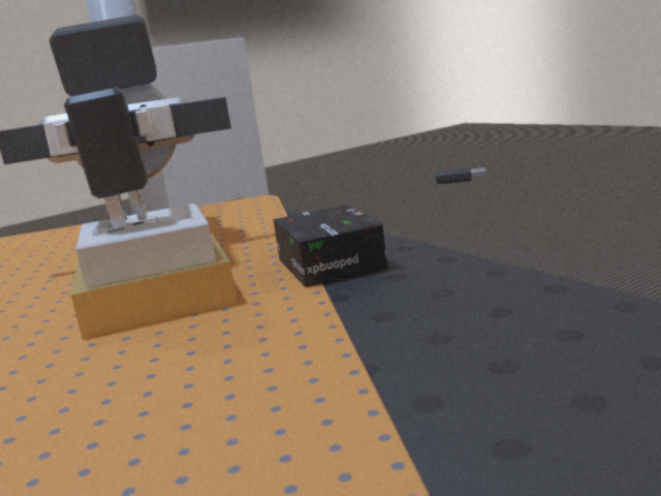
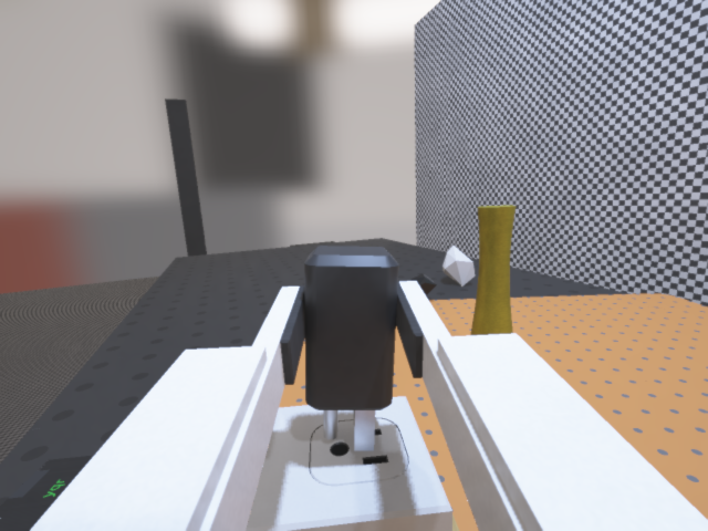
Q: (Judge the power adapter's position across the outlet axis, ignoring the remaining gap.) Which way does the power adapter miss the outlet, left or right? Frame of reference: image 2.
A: left
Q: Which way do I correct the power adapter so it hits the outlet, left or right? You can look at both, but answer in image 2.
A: right
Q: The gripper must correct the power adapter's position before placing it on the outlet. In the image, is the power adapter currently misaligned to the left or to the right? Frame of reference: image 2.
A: To the left
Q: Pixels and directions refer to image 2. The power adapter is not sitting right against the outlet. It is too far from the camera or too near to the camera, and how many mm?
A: Too far from the camera, by 3.0 mm.
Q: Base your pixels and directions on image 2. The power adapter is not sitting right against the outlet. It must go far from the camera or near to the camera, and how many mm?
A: Near to the camera, by 3.0 mm.
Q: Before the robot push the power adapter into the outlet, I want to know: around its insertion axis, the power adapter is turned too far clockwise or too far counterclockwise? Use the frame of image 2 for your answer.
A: Too far clockwise
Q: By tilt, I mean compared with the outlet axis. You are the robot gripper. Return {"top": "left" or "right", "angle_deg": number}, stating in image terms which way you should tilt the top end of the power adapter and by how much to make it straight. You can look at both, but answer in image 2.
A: {"top": "left", "angle_deg": 4}
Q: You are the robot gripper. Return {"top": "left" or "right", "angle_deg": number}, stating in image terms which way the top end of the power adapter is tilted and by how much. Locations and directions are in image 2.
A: {"top": "right", "angle_deg": 4}
